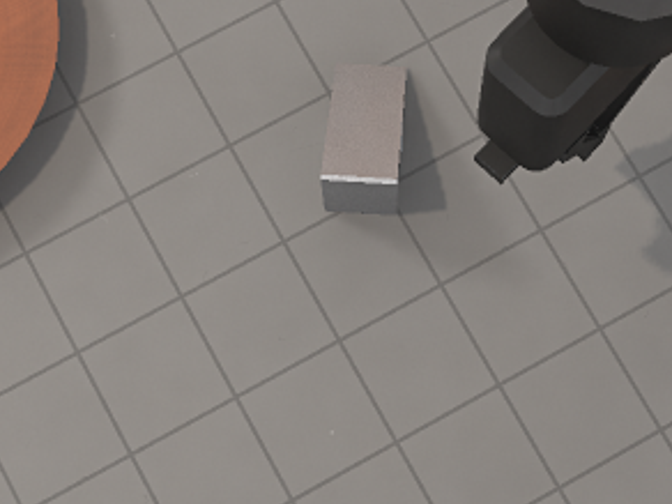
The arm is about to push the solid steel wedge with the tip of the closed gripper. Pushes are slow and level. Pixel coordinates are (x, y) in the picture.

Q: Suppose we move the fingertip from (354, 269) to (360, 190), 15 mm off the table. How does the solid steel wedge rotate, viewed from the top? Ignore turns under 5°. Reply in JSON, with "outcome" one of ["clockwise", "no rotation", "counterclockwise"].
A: {"outcome": "no rotation"}
